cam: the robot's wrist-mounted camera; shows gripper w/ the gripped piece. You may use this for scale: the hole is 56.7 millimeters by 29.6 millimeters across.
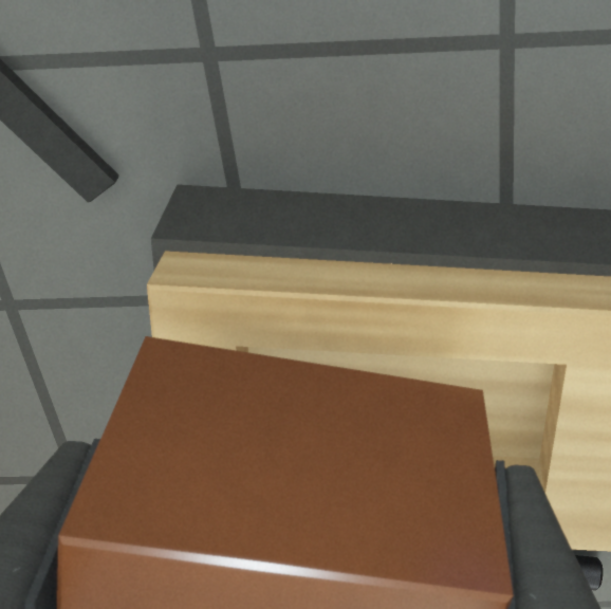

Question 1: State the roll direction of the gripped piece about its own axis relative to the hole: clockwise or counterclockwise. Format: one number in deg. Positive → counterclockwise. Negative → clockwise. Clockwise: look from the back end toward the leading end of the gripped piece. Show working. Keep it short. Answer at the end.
Across its leading end, its midline runs from [145, 402] to [460, 449]
Matched to the hole, that would run from [145, 421] to [463, 431]
So it's rolled about 9° clockwise
=> -9

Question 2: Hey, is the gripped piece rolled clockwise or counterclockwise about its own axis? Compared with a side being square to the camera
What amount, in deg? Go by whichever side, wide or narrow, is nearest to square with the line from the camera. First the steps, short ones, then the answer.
Across its leading end, its midline runs from [145, 402] to [460, 449]
Square to the camera, that would run from [145, 408] to [461, 444]
So it's rolled about 3° clockwise
=> Clockwise, 3°

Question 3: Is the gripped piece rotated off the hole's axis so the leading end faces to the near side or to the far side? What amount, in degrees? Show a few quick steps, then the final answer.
Leading end at [306, 426]
30 mm back along its center line: [288, 562]
If it were straight, that would be at [280, 562]
The difference has a component of 1.2 px to the near side
At about 5.29 px/mm, that's 1.2 / 5.29 = 0.2 mm
Its back end leans asin(0.2 / 30) = 0° that way
=> 0°

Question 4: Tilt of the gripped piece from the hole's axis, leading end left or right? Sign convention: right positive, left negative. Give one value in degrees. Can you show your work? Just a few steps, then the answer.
Leading end at [306, 426]
30 mm back along its center line: [288, 562]
If it were straight, that would be at [280, 562]
The difference has a component of 8.2 px right
At about 7.39 px/mm, that's 8.2 / 7.39 = 1.1 mm
Its back end leans asin(1.1 / 30) = 2° that way, so its leading end points left
=> -2

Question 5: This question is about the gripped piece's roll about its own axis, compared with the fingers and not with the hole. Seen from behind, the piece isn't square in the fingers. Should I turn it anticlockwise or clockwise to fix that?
anticlockwise

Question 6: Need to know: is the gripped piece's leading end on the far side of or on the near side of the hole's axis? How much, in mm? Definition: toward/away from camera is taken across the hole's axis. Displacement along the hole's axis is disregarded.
Near side, 6.3 mm

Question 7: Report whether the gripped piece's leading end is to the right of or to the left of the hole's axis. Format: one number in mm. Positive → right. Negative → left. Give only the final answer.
-15.5

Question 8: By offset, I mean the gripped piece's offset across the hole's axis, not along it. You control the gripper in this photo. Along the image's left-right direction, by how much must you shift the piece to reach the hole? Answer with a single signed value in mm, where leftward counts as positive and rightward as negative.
-15.5 mm

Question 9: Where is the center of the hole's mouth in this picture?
[397, 424]

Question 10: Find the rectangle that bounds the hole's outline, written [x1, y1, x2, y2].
[235, 346, 566, 495]

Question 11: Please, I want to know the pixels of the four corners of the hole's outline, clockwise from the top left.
[235, 346], [566, 364], [545, 495], [242, 479]

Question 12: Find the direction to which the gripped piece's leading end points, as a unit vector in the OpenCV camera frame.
[-0.02, -0.50, 0.87]

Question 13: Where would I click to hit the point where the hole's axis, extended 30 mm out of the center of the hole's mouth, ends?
[391, 546]

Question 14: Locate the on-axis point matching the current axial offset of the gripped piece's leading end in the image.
[395, 466]

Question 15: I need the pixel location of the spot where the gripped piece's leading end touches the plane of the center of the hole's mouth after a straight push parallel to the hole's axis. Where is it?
[313, 385]
